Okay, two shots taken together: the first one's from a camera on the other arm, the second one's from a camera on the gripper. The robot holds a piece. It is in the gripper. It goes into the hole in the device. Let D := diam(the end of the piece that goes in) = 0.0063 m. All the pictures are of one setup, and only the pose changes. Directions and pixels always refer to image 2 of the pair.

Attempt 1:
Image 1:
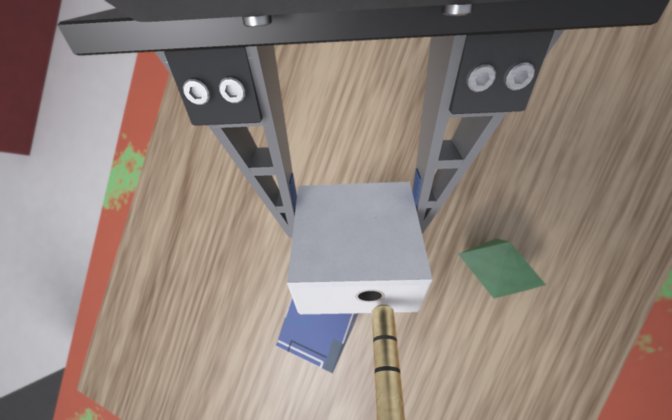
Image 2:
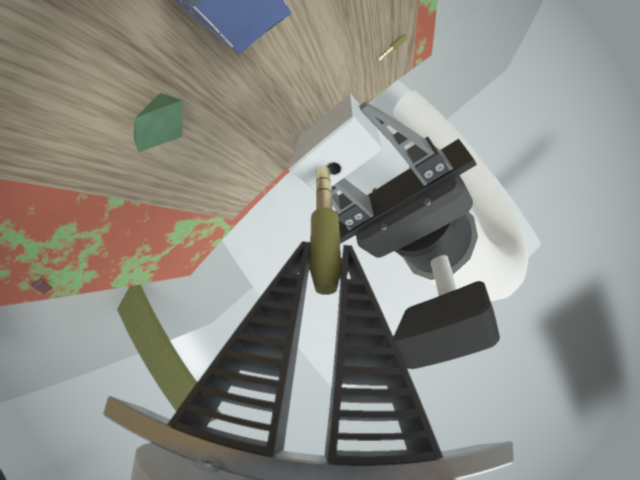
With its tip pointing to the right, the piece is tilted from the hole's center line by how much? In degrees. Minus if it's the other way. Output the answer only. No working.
-4

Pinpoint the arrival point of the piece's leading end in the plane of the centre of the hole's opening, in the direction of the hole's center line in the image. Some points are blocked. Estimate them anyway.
[323, 168]

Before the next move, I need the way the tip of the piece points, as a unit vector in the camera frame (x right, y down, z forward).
[-0.01, -0.76, 0.65]

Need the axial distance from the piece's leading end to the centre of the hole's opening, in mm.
2.3 mm

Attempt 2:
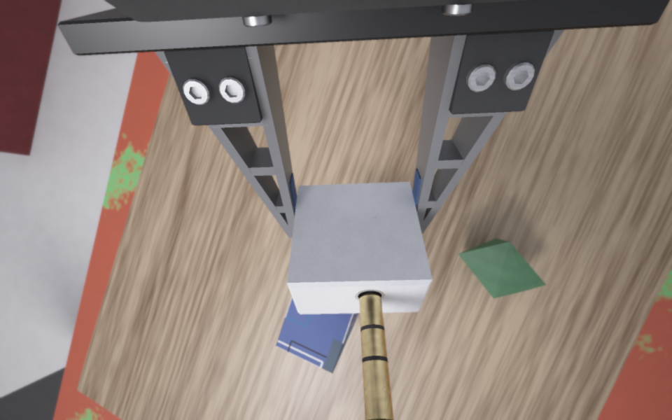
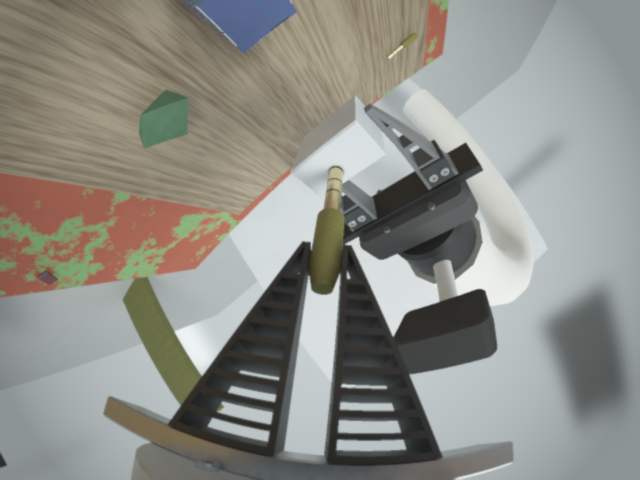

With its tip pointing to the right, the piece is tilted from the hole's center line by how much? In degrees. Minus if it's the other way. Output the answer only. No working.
0

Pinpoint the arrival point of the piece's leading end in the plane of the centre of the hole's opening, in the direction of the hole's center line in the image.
[336, 172]

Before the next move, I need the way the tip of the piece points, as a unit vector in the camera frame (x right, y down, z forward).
[0.11, -0.75, 0.66]

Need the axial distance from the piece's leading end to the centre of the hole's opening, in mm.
0.2 mm

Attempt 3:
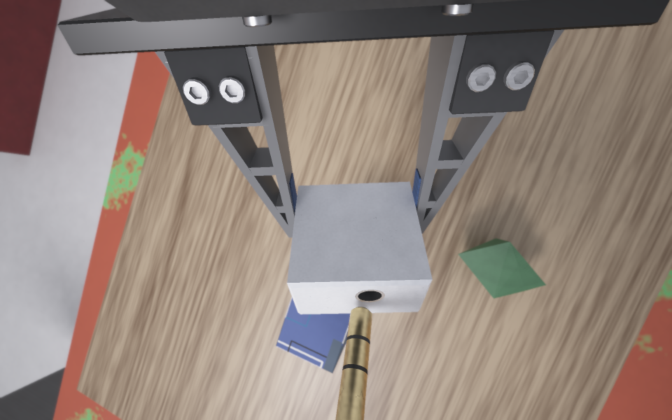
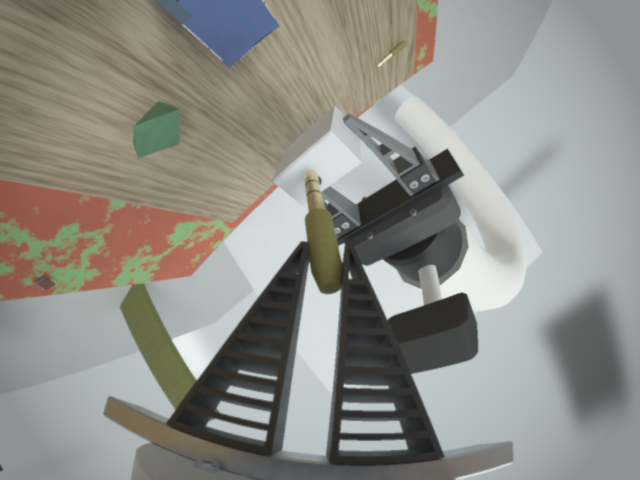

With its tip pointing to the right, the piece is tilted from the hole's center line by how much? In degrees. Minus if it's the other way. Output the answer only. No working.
-12

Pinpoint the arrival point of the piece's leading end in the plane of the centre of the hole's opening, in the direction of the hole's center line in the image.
[311, 171]

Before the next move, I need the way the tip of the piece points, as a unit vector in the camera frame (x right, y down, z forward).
[-0.12, -0.73, 0.68]

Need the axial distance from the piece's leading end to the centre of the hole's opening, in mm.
2.4 mm

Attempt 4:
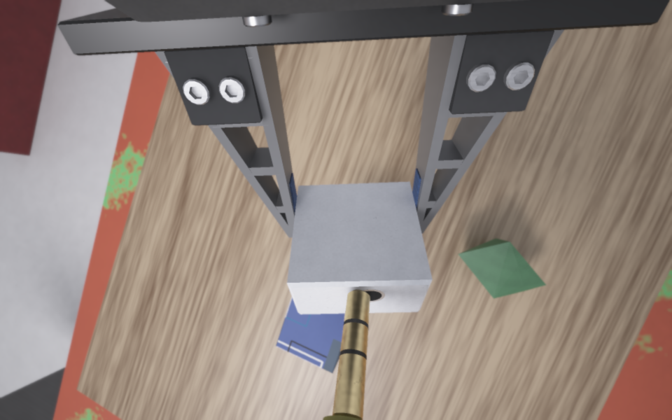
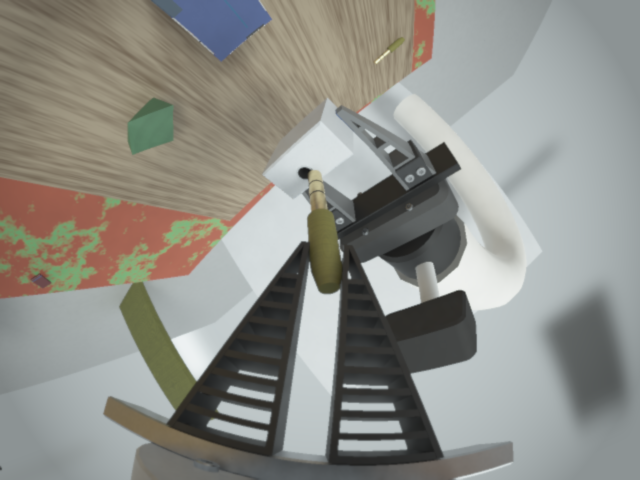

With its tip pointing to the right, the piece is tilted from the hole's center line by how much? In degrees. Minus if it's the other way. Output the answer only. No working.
-10

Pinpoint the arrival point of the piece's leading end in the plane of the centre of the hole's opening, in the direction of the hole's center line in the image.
[314, 173]

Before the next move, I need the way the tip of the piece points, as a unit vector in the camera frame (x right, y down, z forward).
[-0.08, -0.73, 0.68]

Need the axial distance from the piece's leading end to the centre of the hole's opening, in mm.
0.8 mm

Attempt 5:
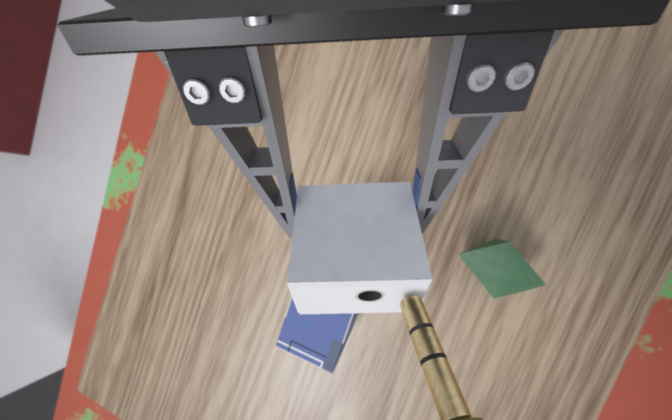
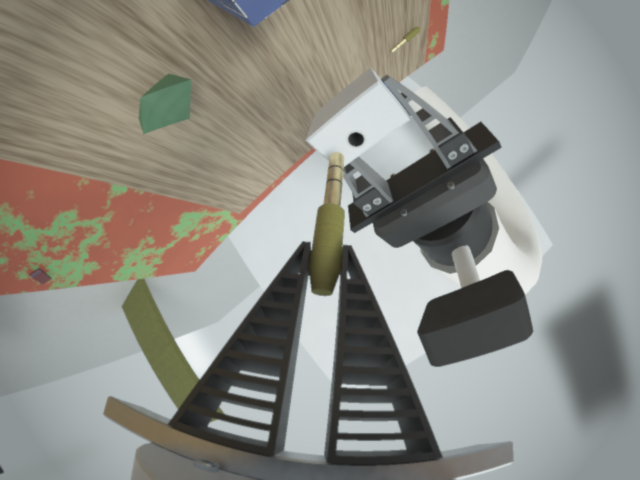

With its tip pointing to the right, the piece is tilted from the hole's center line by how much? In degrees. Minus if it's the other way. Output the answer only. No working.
1

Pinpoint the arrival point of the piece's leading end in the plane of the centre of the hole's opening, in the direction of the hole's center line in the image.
[337, 154]

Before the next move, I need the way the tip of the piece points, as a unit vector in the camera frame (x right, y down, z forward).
[0.11, -0.86, 0.50]

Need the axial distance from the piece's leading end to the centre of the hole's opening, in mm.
1.4 mm
